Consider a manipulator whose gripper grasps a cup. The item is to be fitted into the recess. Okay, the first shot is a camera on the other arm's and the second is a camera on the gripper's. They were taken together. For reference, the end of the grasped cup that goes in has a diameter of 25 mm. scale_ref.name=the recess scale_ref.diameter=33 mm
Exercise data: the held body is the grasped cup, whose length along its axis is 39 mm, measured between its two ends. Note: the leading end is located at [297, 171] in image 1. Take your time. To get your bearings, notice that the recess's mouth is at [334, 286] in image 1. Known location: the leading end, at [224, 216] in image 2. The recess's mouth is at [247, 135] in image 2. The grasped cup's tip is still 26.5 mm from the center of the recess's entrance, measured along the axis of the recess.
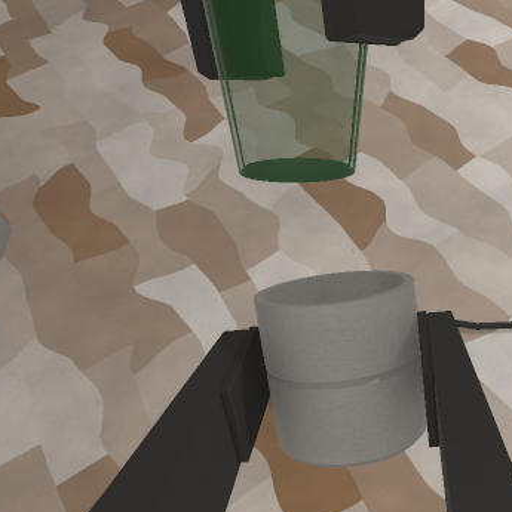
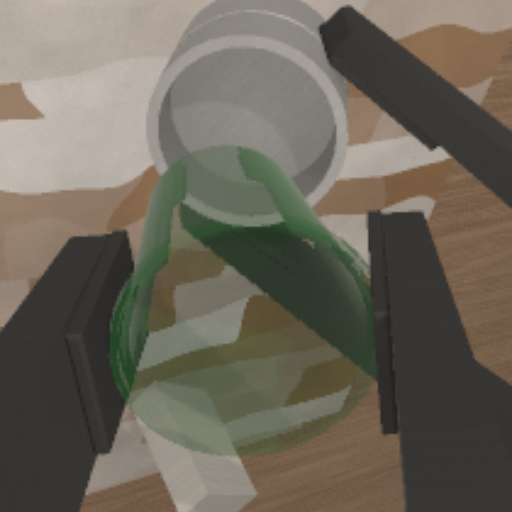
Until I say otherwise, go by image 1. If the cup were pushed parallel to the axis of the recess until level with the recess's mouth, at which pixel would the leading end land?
[315, 290]

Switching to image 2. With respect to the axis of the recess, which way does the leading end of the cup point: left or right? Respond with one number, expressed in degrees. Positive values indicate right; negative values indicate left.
-11

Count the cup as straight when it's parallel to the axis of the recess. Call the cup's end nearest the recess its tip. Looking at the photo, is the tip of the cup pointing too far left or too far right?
It's pointing too far left.

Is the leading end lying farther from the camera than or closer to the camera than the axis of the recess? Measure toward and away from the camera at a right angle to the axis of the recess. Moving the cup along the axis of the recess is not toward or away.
farther

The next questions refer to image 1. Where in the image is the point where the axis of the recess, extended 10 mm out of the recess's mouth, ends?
[328, 243]

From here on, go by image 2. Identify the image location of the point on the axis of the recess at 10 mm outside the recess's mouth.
[242, 155]

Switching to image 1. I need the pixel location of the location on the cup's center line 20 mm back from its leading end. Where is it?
[292, 70]

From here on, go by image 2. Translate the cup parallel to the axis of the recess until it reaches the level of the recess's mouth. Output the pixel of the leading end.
[239, 157]

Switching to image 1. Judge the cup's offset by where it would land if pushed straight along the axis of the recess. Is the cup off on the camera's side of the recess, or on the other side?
the camera's side

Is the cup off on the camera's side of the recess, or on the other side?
the camera's side
